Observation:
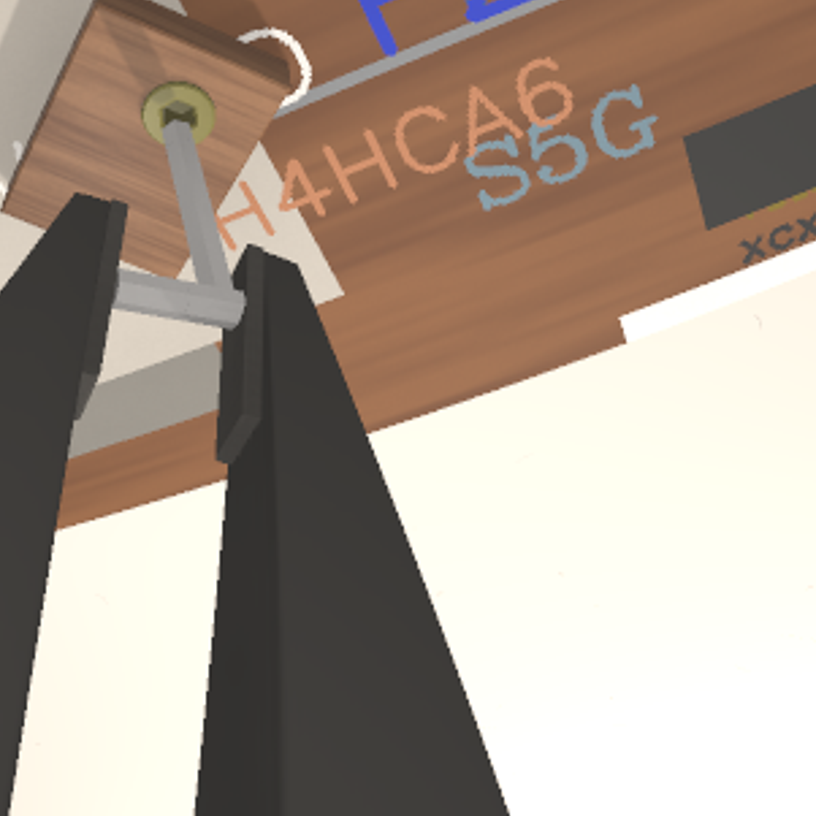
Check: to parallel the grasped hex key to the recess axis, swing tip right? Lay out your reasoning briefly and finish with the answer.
Tip at [176, 132]
30 mm back along its center line: [207, 256]
If it were straight, that would be at [165, 248]
The difference has a component of 43.2 px right
At about 7.67 px/mm, that's 43.2 / 7.67 = 5.6 mm
Its tail end leans asin(5.6 / 30) = 11° that way, so its tip points left
Final answer: yes
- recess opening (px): [178, 117]
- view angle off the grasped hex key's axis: 34°
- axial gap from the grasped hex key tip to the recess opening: 4.1 mm
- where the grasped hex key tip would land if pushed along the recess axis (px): [177, 118]
